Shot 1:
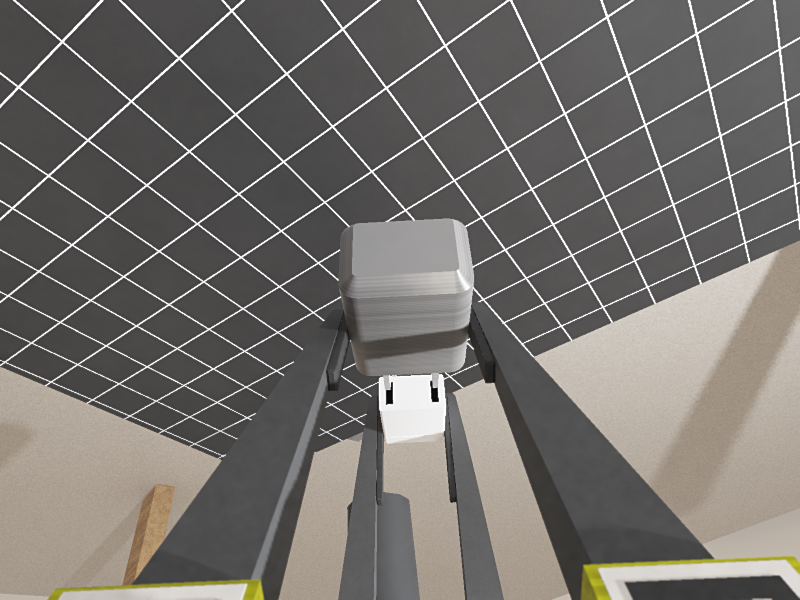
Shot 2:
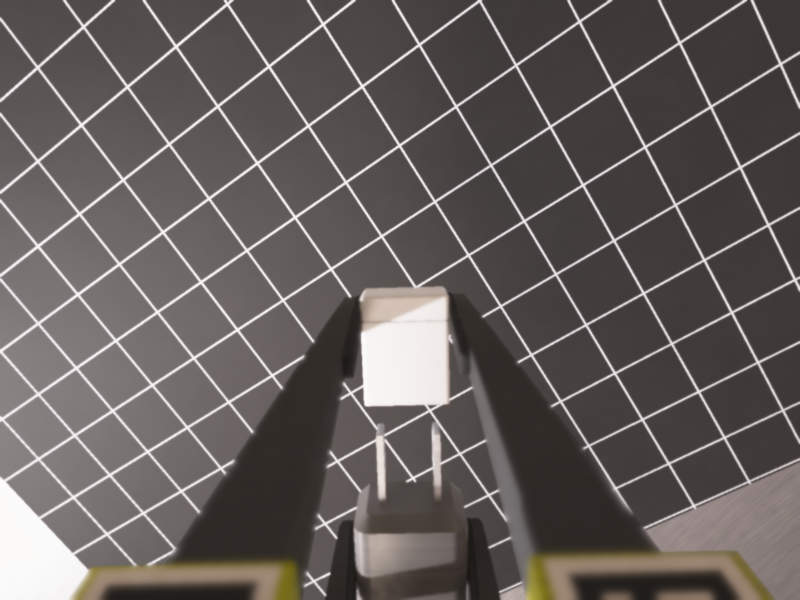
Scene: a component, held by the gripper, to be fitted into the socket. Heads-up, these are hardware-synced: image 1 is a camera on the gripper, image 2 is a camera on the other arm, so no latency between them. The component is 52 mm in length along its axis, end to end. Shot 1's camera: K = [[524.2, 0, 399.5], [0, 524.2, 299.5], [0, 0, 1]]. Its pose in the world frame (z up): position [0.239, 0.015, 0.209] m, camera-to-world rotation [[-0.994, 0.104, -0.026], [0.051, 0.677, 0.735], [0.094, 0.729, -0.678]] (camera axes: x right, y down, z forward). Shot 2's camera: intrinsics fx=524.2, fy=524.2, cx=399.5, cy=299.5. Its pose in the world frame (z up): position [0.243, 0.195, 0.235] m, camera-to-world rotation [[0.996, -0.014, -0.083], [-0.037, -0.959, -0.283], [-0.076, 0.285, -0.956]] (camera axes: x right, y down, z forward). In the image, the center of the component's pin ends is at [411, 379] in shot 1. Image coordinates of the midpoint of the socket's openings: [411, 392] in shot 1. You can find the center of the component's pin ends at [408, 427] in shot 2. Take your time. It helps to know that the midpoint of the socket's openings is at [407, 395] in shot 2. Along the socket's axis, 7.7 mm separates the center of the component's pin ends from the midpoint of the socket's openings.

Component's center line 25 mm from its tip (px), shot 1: [408, 327]
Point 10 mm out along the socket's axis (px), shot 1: [410, 374]
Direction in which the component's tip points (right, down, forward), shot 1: [0.04, 0.60, 0.80]
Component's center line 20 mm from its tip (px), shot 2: [410, 507]
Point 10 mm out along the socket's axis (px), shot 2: [408, 437]
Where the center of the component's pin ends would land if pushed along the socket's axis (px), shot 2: [407, 395]
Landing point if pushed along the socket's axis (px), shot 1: [411, 392]
